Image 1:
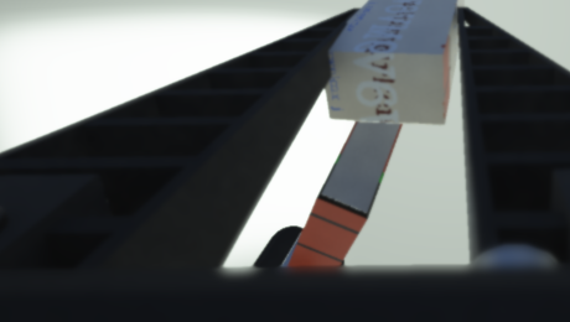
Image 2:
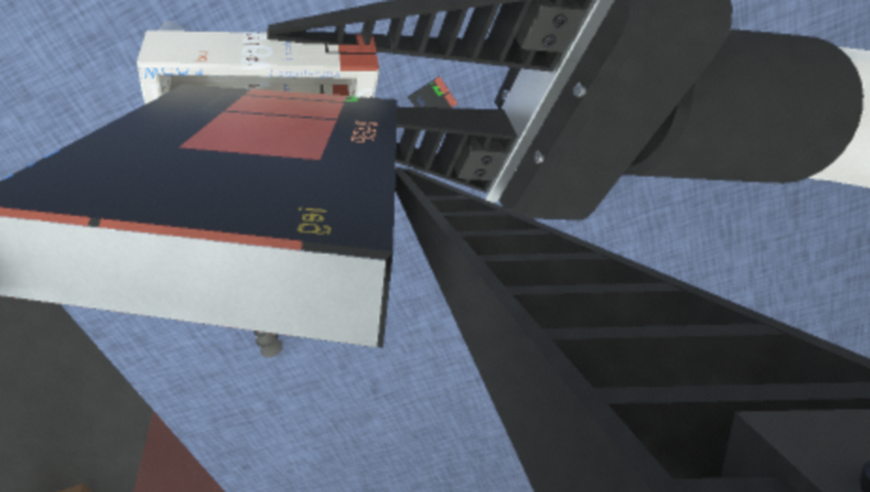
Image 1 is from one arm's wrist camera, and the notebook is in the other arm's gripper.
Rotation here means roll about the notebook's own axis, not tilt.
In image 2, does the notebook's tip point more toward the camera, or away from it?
Away

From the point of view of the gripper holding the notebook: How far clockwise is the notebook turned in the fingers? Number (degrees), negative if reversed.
4

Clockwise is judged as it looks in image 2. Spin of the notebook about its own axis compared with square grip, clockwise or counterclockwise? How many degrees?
Clockwise, 4°
